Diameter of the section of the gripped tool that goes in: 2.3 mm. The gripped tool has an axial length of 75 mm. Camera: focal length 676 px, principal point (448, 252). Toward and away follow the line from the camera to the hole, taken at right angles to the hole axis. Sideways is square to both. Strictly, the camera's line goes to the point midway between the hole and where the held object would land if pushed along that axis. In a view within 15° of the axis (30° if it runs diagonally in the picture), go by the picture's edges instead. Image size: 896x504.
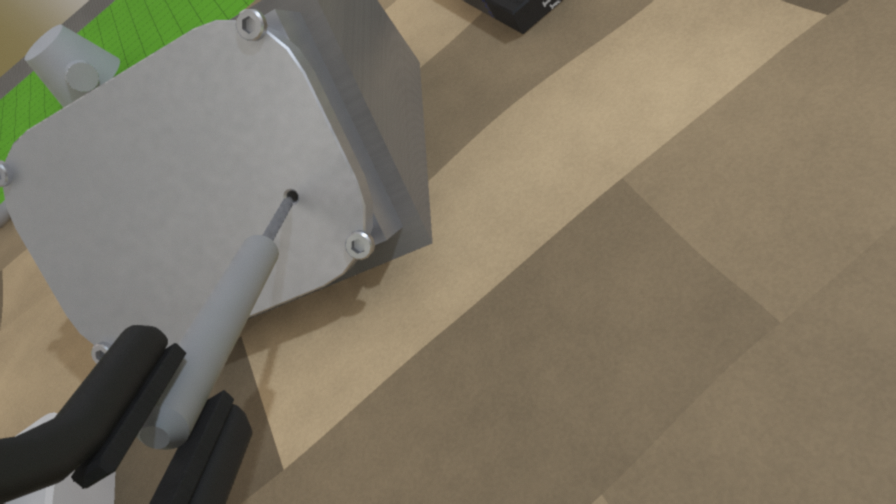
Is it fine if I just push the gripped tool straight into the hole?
No. Swing the gripped tool's tail end 14.2° toward the top of the picture and 8.2° further from the camera, pivoting on its tip. Then push it straight in.
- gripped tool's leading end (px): (290, 197)
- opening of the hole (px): (291, 197)
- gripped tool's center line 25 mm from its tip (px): (261, 248)
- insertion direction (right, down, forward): [0.23, -0.28, 0.93]
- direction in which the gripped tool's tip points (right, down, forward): [0.00, -0.44, 0.90]
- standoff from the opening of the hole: 0.5 mm
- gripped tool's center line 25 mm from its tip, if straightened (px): (228, 225)
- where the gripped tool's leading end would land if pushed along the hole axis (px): (292, 196)
